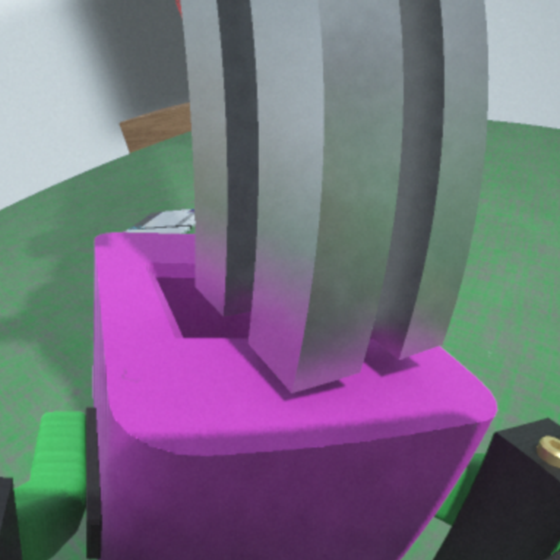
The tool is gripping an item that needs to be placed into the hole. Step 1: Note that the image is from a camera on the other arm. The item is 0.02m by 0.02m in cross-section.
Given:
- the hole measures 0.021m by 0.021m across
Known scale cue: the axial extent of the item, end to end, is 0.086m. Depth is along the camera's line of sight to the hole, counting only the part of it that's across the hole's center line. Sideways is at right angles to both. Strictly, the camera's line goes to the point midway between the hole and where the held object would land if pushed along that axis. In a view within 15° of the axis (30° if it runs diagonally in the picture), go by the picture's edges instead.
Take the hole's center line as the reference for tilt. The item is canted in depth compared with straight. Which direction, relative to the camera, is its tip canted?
Away from the camera
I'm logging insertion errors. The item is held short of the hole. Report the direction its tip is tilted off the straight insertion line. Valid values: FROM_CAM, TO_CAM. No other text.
FROM_CAM
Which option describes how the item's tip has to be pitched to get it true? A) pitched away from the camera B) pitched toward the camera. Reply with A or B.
B
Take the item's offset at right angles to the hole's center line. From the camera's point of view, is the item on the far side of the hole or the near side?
The near side
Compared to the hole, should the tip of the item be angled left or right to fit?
Left.
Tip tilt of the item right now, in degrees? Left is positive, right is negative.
-4°
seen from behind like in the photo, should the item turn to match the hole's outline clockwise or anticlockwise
clockwise
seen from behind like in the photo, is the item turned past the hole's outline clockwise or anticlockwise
anticlockwise
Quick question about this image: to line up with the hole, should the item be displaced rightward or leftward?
It should be displaced leftward.
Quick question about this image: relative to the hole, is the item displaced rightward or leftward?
It's displaced rightward.
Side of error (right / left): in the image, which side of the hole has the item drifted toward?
Right
